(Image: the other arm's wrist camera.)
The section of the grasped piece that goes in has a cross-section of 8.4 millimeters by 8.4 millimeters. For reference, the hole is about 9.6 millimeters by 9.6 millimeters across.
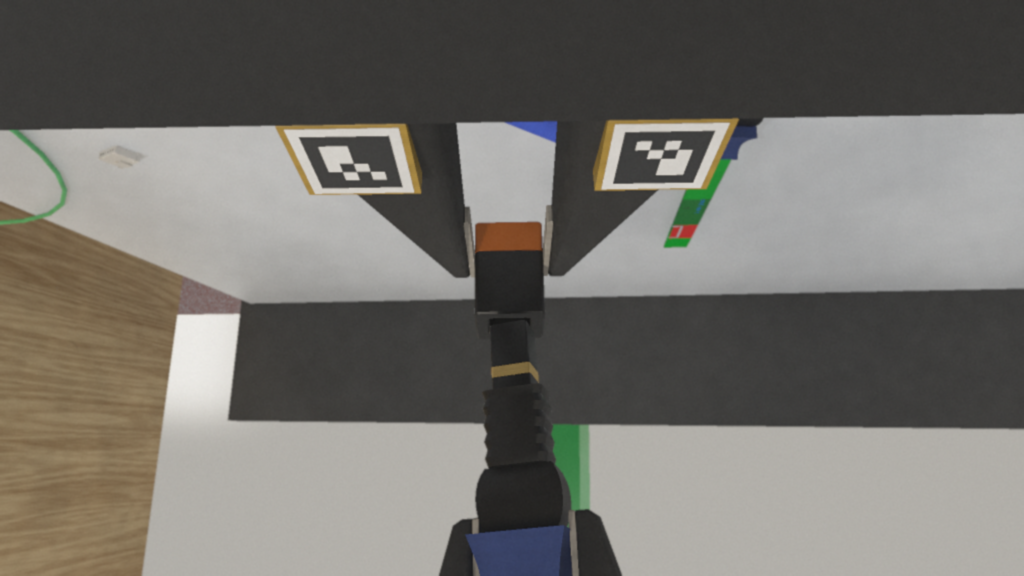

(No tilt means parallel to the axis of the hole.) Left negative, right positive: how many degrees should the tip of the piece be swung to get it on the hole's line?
3°
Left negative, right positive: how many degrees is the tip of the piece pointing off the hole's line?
-3°
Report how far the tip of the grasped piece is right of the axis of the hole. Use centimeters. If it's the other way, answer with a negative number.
0.05
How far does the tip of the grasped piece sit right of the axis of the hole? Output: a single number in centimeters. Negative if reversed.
0.05
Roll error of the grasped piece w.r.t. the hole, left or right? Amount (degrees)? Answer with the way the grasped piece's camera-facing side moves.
Left, 15°
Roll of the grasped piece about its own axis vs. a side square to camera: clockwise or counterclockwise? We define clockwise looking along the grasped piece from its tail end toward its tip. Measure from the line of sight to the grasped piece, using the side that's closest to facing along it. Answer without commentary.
Counterclockwise
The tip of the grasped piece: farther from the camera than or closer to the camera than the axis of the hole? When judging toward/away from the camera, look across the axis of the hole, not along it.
Closer
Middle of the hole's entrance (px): [509, 326]
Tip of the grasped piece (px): [512, 328]
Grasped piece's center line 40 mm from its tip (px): [524, 516]
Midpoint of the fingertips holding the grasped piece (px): [525, 515]
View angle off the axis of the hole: 68°
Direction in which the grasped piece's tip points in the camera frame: [-0.06, -0.90, 0.43]
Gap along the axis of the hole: 0.38 cm
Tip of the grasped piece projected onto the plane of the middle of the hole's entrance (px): [512, 313]
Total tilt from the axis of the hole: 3°
